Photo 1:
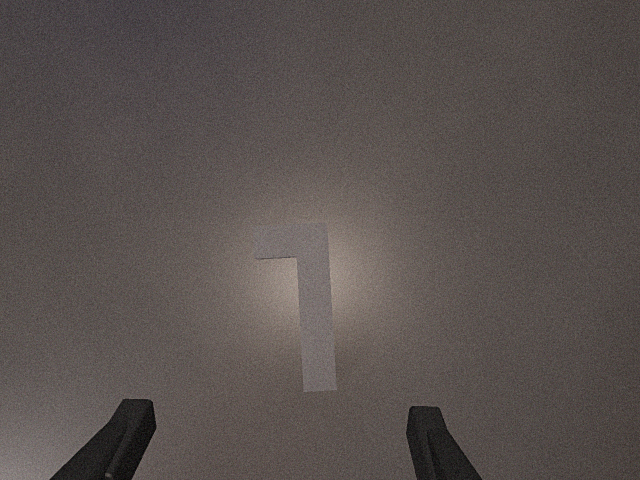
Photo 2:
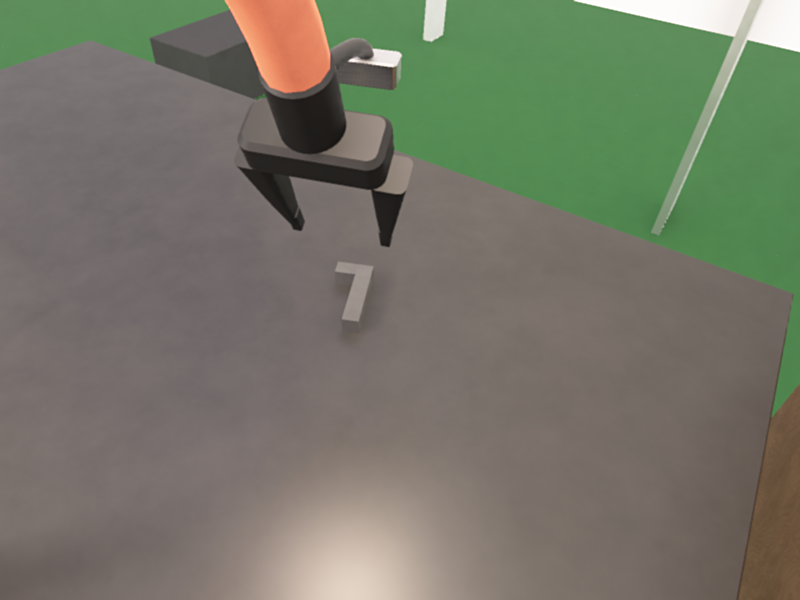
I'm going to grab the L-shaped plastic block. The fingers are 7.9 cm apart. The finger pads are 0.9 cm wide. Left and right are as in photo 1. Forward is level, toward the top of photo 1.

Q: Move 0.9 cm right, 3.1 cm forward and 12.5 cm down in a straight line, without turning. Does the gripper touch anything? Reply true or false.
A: true
